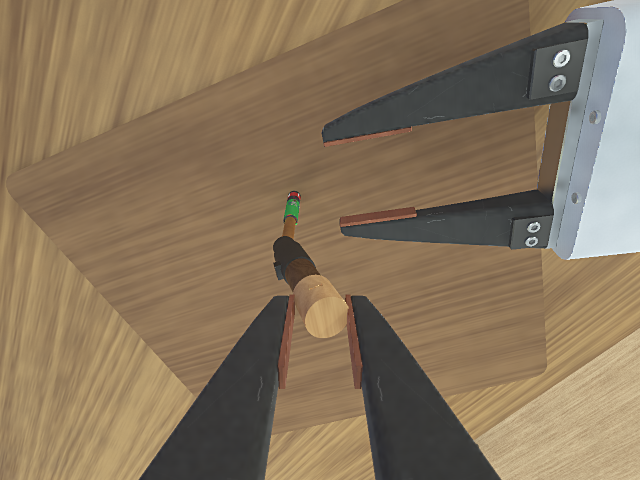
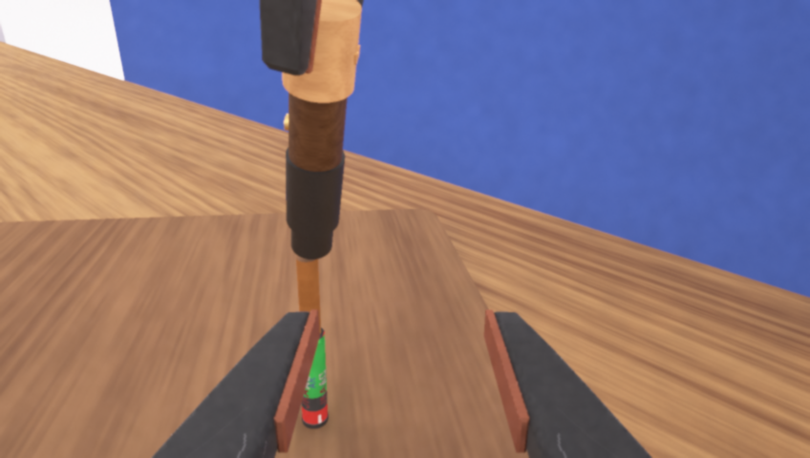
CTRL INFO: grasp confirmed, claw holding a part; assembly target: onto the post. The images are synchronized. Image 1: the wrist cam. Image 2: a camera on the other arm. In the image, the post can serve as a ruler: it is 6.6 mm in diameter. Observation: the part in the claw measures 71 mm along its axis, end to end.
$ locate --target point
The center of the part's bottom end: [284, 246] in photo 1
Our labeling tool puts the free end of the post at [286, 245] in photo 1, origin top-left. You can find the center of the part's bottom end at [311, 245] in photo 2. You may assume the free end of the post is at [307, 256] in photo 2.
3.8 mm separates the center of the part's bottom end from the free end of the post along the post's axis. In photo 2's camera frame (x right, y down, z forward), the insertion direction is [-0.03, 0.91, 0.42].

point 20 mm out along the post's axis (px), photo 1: [283, 266]
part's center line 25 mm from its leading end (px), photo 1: [295, 265]
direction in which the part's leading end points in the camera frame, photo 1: [-0.30, -0.32, 0.90]
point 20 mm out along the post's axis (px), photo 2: [303, 194]
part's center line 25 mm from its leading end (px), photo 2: [314, 180]
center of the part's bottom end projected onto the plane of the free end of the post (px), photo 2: [312, 256]
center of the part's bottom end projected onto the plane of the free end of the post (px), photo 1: [284, 243]
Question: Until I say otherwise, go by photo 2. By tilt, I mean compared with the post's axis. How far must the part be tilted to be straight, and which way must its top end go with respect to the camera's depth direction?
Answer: 20 degrees, top end away from the camera
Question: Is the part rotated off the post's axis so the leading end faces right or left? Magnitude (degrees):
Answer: 3° left
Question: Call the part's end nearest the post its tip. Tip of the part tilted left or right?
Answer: Left
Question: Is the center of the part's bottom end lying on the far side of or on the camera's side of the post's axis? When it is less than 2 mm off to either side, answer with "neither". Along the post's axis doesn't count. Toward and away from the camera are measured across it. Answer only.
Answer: neither
